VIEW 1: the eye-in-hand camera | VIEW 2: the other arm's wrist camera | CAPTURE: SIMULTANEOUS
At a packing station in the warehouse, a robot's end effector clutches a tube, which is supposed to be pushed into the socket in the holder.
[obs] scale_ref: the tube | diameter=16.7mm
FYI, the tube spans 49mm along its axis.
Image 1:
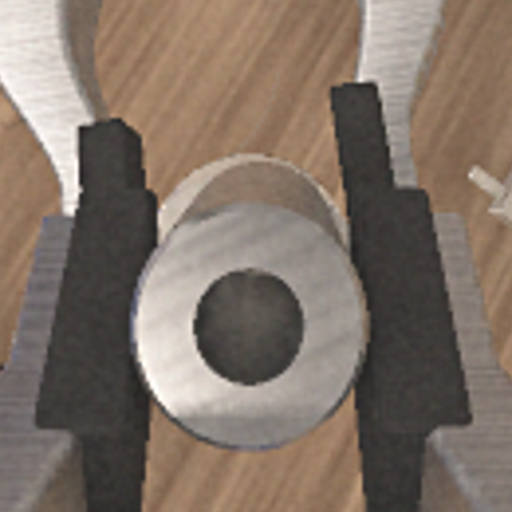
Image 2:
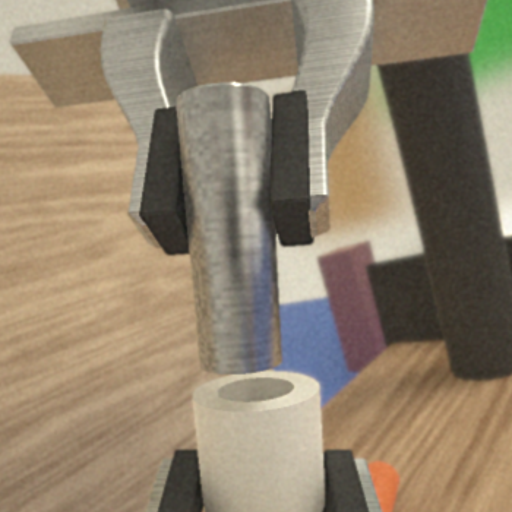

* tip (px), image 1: (259, 239)
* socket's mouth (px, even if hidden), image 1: (248, 294)
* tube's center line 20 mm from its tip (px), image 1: (256, 266)
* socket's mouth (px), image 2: (255, 388)
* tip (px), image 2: (241, 362)
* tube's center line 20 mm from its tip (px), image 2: (234, 262)
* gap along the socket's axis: 7.9 mm
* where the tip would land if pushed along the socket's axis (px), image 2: (244, 399)
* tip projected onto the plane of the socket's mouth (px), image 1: (259, 230)

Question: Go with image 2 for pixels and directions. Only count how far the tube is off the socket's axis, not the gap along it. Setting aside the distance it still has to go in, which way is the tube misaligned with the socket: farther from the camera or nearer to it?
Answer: Nearer

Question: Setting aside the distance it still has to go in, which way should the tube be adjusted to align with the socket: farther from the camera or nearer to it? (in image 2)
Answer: Farther

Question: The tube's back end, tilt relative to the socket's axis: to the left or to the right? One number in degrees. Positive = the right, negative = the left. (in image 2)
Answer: +0.9

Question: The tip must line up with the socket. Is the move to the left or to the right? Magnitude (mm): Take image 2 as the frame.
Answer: 2.6 mm right

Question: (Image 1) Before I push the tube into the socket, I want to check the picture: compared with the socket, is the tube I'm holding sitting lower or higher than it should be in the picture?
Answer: higher

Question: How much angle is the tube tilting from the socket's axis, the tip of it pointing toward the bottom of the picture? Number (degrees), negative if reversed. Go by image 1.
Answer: +0.8
